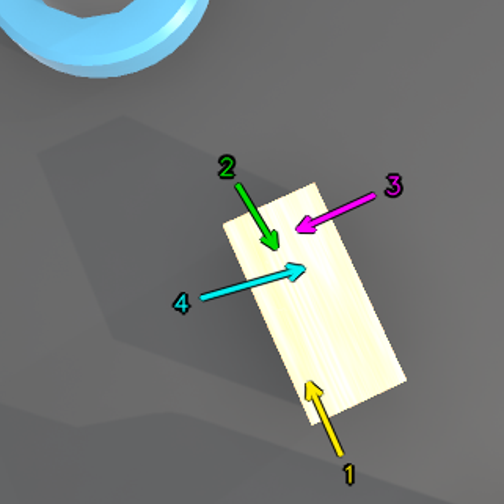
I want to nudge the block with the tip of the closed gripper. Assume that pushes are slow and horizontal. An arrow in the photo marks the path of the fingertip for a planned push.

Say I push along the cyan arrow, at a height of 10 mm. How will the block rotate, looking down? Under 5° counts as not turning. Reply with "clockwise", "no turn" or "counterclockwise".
clockwise
